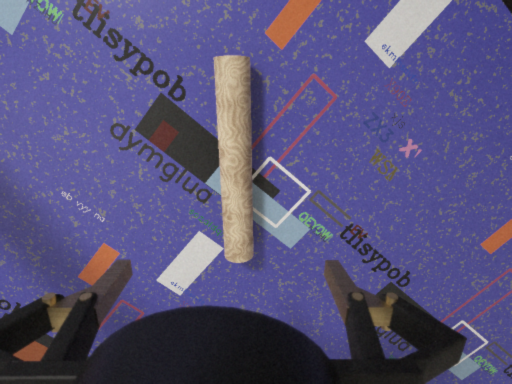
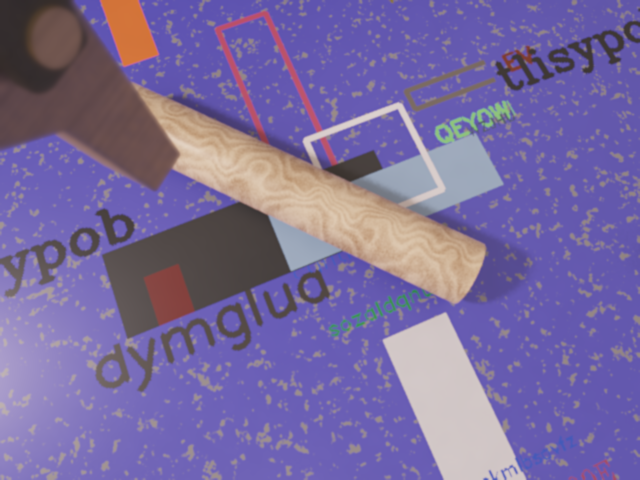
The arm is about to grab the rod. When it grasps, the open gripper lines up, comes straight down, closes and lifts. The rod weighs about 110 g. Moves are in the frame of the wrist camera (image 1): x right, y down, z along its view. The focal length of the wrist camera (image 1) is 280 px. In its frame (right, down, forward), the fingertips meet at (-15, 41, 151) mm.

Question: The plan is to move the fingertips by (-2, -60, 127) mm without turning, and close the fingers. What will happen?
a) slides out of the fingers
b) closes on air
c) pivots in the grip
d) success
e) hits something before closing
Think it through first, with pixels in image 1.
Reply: Open fingertips: (186, 172) and (291, 173)
Their height above the table: 31 mm
Way in: clear.
The fingers overlap it by 2 mm from their tips.
They meet a corner or a slope.
That's too steep for friction to hold.
Answer: a
